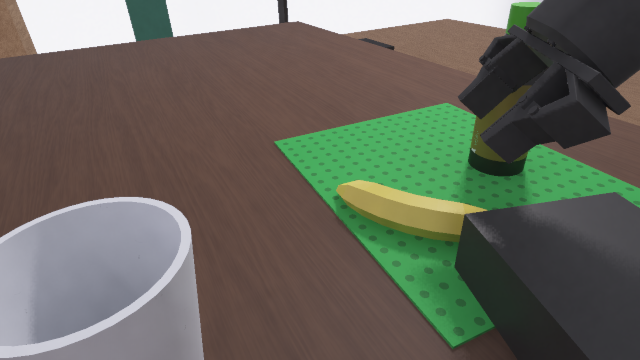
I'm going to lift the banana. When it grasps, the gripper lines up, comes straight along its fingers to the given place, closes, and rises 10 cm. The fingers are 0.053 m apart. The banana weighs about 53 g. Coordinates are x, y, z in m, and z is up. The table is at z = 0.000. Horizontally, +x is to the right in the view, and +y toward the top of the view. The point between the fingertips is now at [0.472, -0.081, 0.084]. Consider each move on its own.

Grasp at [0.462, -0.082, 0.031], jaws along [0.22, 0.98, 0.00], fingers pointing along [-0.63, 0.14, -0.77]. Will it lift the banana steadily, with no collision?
No

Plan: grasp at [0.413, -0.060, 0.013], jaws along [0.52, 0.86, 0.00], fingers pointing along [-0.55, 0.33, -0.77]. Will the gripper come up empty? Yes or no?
No
